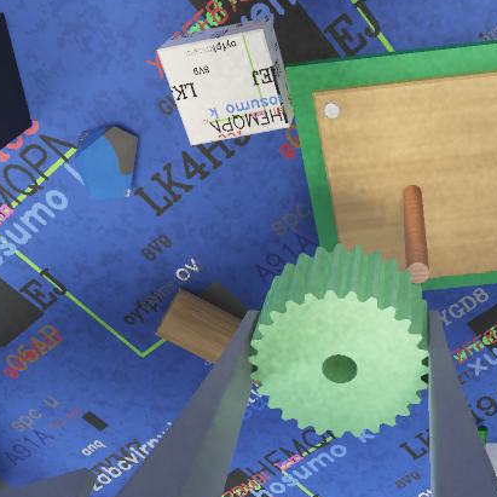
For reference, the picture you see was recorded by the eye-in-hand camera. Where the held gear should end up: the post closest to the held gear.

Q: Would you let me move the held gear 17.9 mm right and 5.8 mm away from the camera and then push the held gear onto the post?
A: Yes. It's already straight, so go ahead.
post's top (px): [417, 273]
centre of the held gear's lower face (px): [347, 317]
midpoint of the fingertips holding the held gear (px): [345, 326]
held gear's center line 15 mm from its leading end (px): [341, 354]
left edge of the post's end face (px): [406, 273]
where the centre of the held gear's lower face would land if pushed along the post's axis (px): [352, 253]
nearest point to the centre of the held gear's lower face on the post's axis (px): [422, 338]
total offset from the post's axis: 18.8 mm
